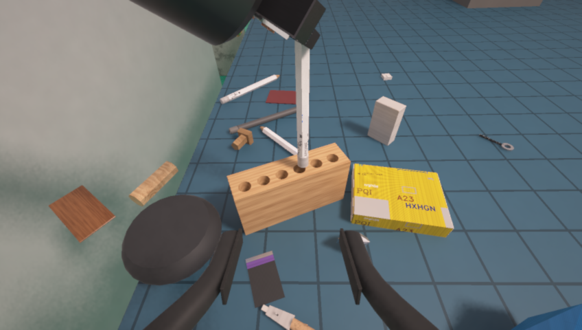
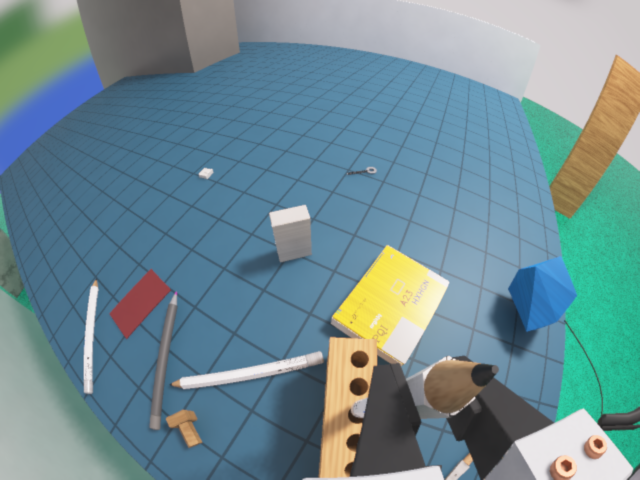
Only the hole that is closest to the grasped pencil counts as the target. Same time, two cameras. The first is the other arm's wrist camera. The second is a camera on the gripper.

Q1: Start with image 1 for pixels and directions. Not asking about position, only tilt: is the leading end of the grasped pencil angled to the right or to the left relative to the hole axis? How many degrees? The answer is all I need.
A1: Right, 1 degree
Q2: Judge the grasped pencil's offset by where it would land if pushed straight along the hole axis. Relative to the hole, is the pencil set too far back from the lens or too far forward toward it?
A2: Too far back from the lens, 1.1 mm.
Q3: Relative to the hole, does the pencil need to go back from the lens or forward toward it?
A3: Forward toward the lens, 1.1 mm.
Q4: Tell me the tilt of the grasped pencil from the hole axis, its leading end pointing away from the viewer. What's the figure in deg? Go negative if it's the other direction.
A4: -1
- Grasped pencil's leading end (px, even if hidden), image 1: (302, 164)
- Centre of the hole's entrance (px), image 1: (299, 168)
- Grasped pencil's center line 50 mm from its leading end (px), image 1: (302, 121)
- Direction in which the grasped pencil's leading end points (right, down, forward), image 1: [0.04, 0.71, 0.70]
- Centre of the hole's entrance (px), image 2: (357, 414)
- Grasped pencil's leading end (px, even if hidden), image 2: (359, 409)
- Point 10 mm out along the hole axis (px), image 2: (359, 414)
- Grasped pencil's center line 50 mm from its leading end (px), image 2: (373, 406)
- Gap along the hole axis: 4.7 mm
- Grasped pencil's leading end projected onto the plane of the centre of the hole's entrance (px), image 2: (358, 409)
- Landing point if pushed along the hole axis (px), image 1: (302, 167)
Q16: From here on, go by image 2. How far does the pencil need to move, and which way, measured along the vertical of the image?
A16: 3.6 mm toward the bottom
